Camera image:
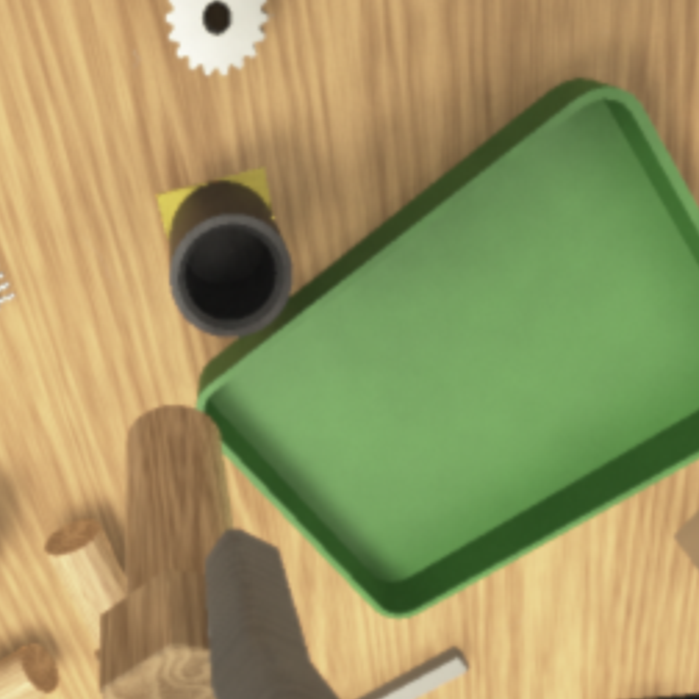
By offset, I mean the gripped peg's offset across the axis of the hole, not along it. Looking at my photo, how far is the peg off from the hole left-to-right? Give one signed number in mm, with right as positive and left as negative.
-17.0 mm
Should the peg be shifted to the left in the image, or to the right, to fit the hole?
It should be shifted to the right.
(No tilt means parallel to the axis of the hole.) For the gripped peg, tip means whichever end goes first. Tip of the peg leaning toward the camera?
Yes
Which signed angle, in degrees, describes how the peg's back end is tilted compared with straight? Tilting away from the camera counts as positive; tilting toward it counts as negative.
+9°
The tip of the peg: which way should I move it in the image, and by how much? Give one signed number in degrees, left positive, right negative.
-2°
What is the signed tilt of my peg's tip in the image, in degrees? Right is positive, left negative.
-2°
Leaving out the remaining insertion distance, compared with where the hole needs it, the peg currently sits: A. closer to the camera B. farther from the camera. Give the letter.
B
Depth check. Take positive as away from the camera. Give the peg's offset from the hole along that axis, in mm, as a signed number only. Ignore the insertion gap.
+22.5
